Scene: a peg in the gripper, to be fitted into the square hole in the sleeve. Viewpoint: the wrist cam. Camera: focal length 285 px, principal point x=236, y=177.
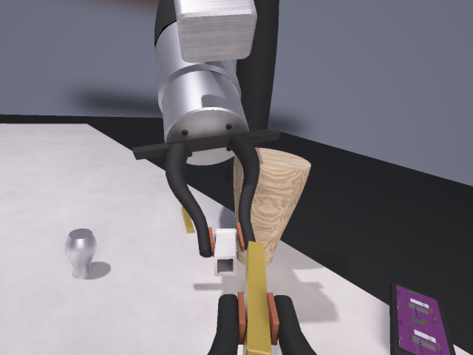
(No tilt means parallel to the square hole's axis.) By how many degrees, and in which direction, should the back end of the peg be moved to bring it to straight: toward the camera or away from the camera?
2°, toward the camera

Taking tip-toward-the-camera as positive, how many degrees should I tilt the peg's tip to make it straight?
-2 degrees

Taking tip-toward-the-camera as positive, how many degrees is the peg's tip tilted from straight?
2 degrees

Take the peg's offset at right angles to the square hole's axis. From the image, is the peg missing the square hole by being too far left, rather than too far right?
No

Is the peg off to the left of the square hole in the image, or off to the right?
It's off to the right.

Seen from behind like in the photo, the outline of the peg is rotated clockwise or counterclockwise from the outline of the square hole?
clockwise

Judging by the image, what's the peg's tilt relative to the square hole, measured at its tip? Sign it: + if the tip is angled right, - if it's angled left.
4°

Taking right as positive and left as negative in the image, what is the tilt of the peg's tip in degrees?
4°

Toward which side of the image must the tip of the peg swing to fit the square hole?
Left

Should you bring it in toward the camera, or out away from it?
Out away from it

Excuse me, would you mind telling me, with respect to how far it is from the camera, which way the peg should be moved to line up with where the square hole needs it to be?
Farther from the camera

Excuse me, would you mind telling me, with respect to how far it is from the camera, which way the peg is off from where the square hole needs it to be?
Too near the camera

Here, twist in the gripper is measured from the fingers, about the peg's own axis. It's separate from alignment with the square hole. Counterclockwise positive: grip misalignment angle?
-8°

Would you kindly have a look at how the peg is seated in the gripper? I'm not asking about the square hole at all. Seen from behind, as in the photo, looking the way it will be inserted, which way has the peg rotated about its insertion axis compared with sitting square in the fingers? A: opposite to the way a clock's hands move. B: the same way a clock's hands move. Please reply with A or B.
B

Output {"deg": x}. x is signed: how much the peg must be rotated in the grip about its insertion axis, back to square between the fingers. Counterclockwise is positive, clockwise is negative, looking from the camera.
{"deg": 8}
